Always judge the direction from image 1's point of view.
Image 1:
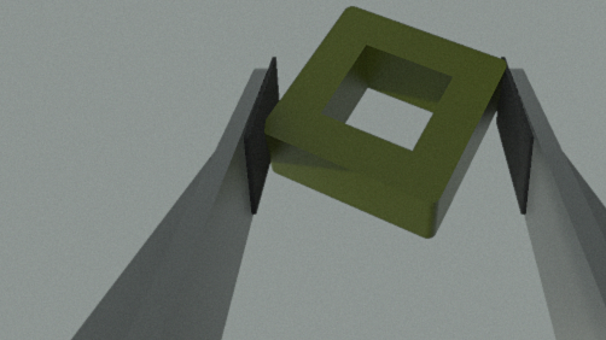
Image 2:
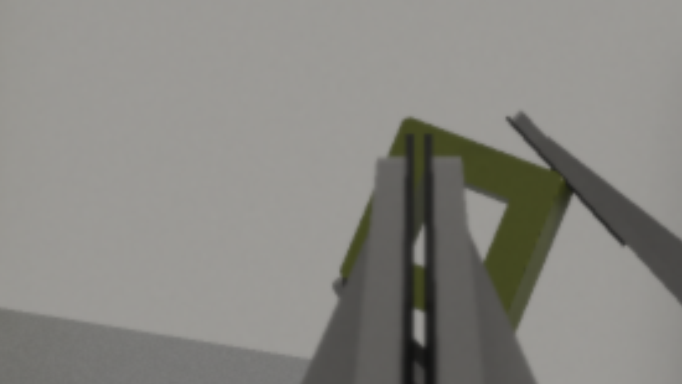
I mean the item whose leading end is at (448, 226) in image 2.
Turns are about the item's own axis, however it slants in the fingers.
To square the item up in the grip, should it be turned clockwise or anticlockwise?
anticlockwise
